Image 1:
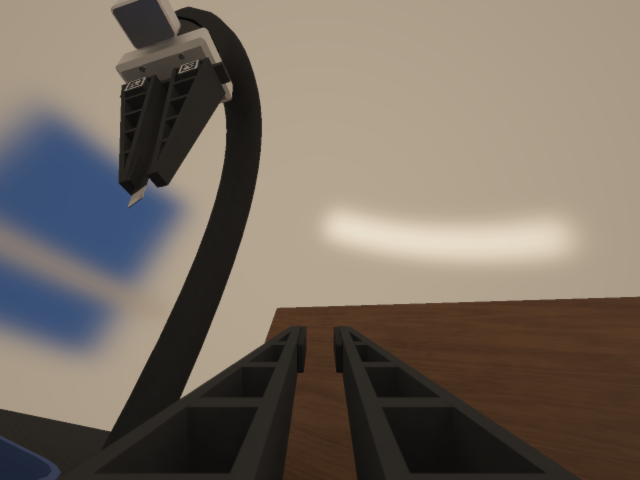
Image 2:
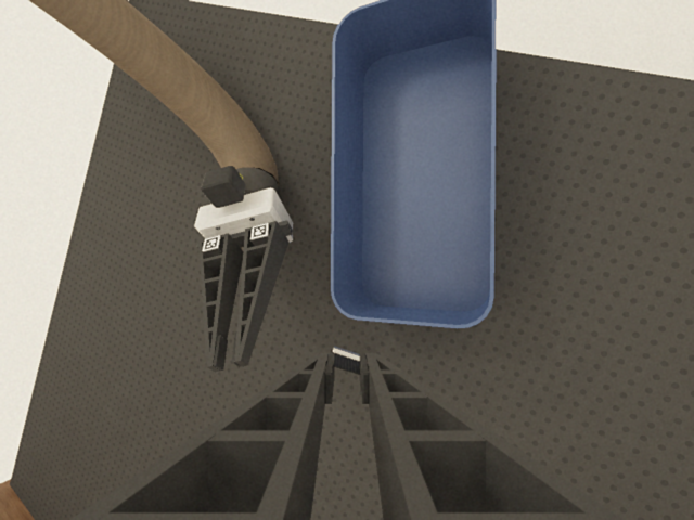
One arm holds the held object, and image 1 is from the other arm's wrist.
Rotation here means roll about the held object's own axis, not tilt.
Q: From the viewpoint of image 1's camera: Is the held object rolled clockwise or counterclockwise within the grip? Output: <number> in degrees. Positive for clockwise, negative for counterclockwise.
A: -18

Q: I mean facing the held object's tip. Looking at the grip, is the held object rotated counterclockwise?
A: yes
